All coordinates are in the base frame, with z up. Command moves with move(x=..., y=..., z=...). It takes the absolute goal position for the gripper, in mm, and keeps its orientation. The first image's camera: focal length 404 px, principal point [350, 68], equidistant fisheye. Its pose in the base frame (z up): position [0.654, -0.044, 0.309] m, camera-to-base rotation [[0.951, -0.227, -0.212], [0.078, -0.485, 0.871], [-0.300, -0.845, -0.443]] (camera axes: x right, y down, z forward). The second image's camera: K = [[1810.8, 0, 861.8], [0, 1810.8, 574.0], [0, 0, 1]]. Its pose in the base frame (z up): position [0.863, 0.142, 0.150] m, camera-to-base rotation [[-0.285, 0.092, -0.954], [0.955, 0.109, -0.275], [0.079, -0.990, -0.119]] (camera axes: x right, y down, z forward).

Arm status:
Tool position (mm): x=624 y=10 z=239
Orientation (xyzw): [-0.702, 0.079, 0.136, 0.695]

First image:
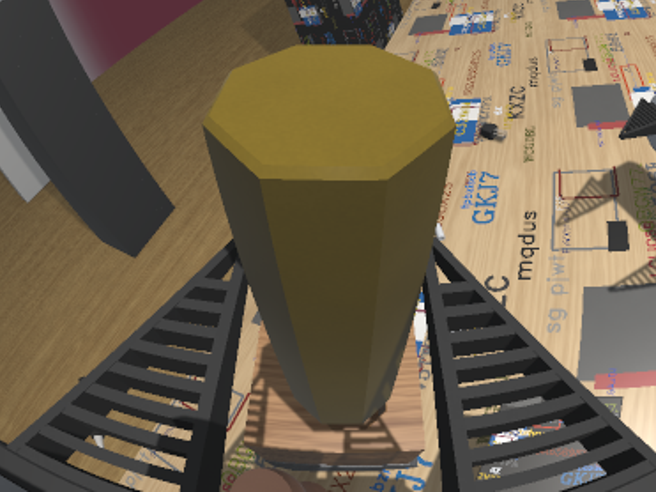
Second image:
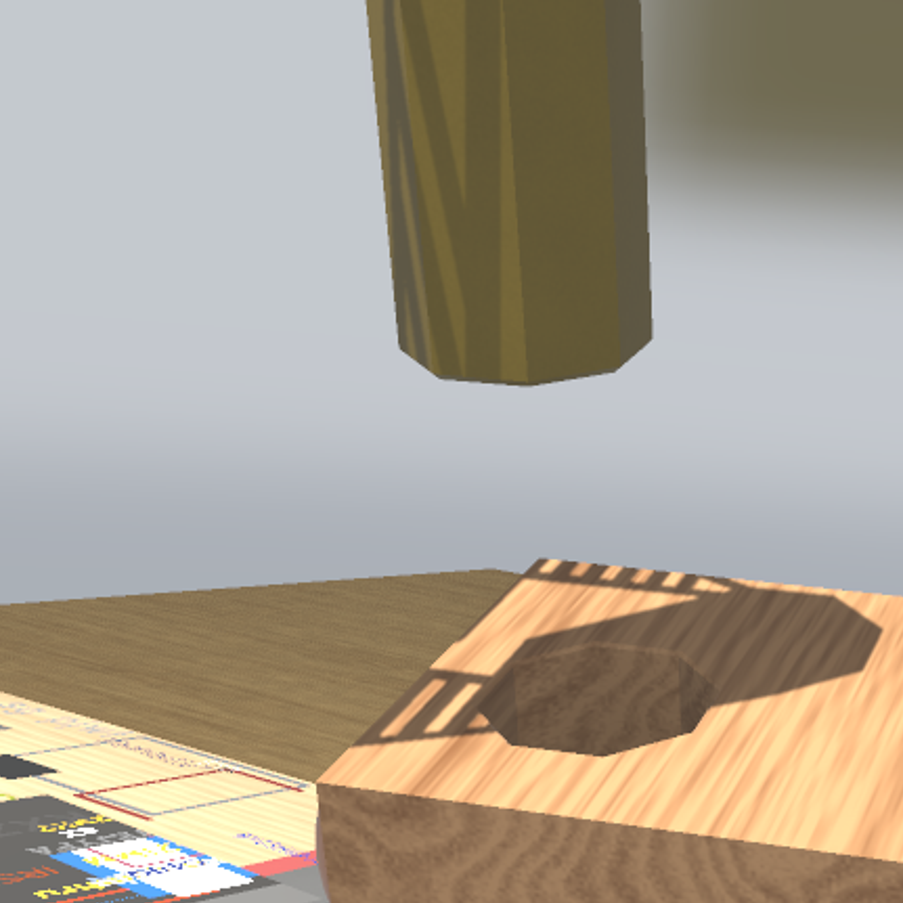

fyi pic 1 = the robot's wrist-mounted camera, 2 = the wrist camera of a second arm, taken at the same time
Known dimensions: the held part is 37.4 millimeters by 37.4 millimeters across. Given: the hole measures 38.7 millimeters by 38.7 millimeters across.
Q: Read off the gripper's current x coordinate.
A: 624 mm
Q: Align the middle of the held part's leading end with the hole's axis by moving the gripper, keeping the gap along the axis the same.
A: move(x=625, y=20, z=238)
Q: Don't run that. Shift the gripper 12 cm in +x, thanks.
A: move(x=744, y=10, z=239)
